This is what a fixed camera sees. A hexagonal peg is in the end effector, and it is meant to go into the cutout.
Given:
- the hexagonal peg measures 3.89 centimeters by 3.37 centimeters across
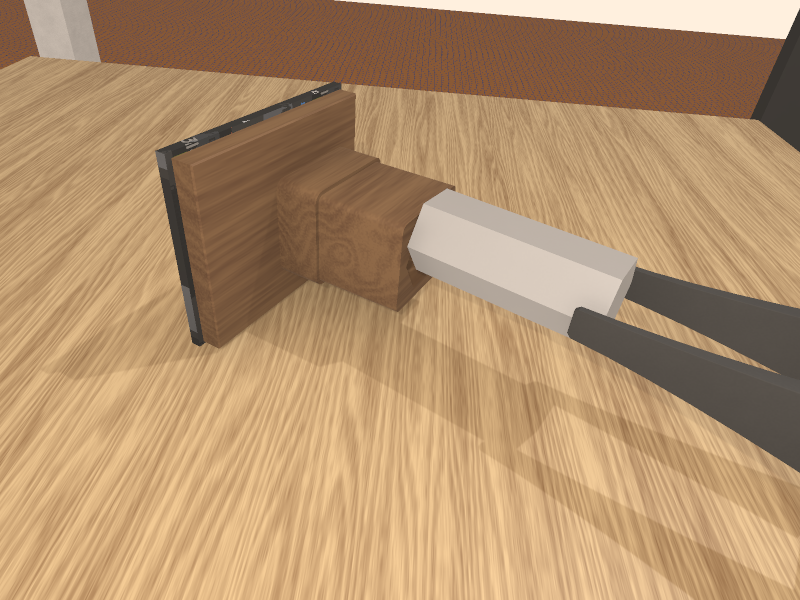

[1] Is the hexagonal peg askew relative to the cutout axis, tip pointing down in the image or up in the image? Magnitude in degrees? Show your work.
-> Tip at (431, 229)
50 mm back along its center line: (532, 270)
If it were straight, that would be at (536, 265)
The difference has a component of 6.0 px down in the image
At about 2.41 px/mm, that's 6.0 / 2.41 = 2.5 mm
Its rear end leans asin(2.5 / 50) = 3° that way, so its tip points up in the image
Answer: 3 degrees up
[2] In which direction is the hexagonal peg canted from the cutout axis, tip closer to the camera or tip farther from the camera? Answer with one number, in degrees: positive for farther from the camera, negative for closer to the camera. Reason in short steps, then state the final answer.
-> If it were straight, the hexagonal peg would be seen about 70° from end-on
It's seen about 65° from end-on
Its rear end leans 70 - 65 = 5° closer to the camera, so its tip points farther from the camera
Answer: 5
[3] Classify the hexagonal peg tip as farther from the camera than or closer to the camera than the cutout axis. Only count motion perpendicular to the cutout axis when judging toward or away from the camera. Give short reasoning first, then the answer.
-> Tip at (431, 229), cutout at (426, 248)
Gap along the axis ≈ 1.9 mm
Pushed straight in, it lands at (427, 228)
Its miss has a component of 5.6 px closer to the camera
Scale that way ≈ 0.76 px/mm
Offset = 5.6 / 0.76 = 7.4 mm
Answer: Closer
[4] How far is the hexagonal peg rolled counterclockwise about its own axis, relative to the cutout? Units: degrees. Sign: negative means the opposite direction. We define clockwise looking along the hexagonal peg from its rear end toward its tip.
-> 0
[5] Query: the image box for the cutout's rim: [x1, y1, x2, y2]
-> [407, 209, 444, 285]
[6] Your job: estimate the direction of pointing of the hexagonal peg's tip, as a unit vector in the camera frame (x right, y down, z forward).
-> [-0.81, -0.39, 0.43]
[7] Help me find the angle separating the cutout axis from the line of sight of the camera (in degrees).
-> 70
